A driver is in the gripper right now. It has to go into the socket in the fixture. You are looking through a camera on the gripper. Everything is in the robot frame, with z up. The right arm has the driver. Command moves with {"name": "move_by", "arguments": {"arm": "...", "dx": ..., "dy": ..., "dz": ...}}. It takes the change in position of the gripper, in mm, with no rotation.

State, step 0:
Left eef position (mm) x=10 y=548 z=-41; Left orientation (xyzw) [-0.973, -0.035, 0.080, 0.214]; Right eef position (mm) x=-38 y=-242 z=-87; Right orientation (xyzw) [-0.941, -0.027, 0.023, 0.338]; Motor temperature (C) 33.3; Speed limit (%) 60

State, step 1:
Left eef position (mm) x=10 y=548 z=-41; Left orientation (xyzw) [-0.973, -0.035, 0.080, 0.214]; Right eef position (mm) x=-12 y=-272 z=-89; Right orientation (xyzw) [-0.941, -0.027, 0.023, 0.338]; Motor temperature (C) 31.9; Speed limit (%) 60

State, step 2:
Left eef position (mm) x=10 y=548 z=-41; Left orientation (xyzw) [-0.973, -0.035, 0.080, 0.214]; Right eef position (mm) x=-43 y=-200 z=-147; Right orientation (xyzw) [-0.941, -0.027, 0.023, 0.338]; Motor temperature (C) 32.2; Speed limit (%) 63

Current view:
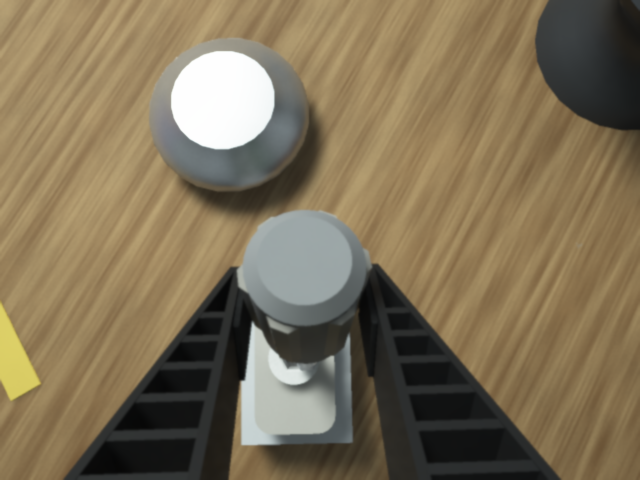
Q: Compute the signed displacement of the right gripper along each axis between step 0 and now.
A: x=-5 y=42 z=-60
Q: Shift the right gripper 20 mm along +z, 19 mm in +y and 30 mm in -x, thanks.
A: {"name": "move_by", "arguments": {"arm": "right", "dx": -30, "dy": 19, "dz": 20}}
